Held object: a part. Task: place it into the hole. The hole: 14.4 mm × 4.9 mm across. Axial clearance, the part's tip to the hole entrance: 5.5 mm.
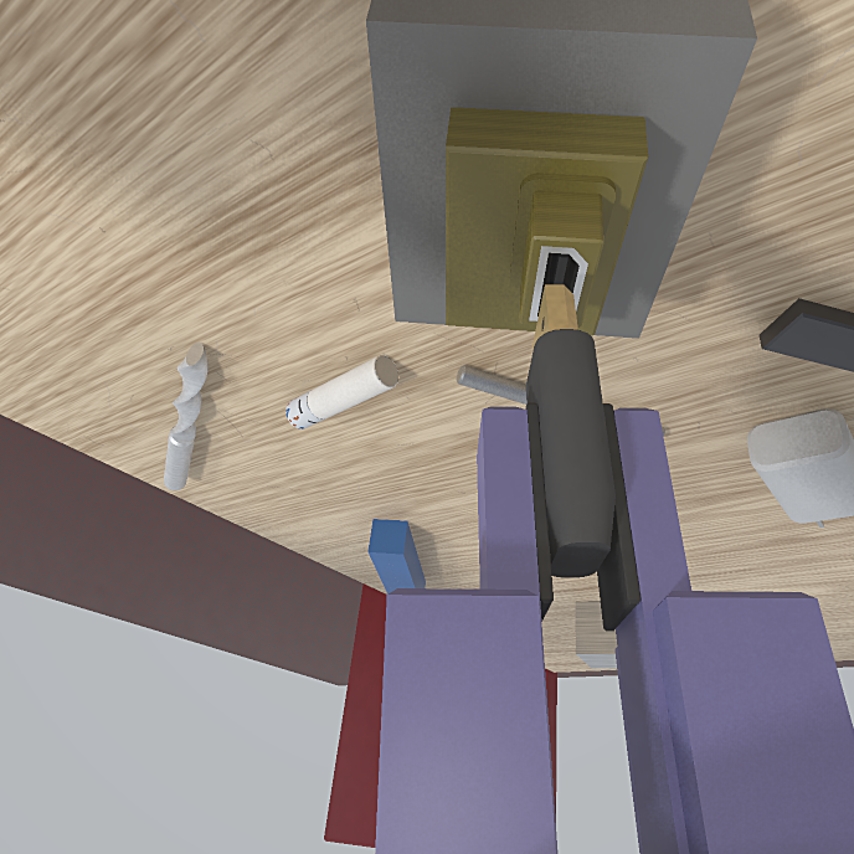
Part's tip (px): [553, 315]
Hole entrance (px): [558, 287]
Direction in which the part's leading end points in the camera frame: [0.01, -0.86, 0.51]
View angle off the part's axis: 51 degrees
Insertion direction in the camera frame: [0.10, -0.86, 0.50]
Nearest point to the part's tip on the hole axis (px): [558, 314]
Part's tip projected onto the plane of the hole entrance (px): [553, 288]
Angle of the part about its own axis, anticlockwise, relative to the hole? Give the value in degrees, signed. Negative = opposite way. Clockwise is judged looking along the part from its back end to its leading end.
-1
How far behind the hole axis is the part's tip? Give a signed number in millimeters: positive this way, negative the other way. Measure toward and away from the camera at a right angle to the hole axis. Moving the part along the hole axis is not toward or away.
0.1
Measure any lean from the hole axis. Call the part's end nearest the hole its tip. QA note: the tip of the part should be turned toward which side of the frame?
Right
